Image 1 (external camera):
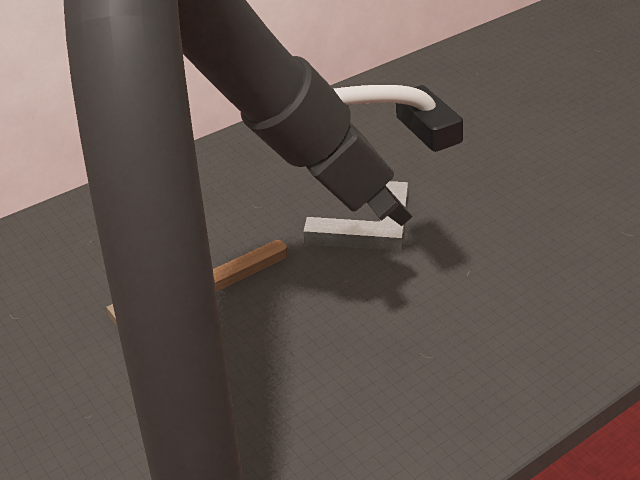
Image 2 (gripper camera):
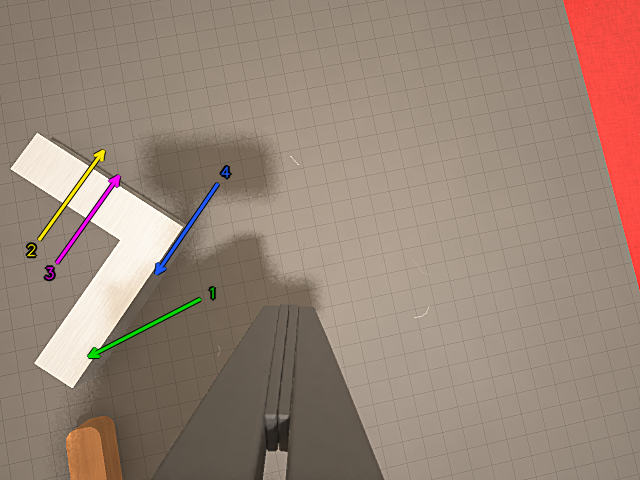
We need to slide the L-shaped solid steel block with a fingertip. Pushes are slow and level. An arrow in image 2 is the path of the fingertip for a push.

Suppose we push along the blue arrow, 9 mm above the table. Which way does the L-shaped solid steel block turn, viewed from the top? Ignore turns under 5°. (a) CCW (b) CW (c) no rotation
b
